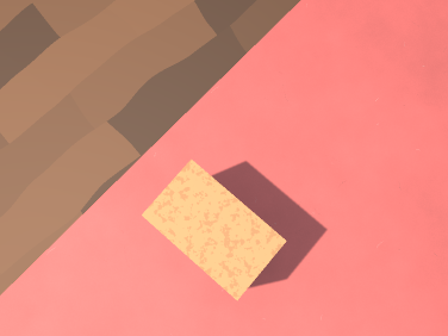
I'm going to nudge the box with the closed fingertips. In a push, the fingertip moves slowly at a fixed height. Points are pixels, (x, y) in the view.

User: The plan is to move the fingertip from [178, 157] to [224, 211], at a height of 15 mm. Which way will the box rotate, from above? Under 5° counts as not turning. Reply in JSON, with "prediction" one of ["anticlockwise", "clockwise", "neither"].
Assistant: {"prediction": "clockwise"}
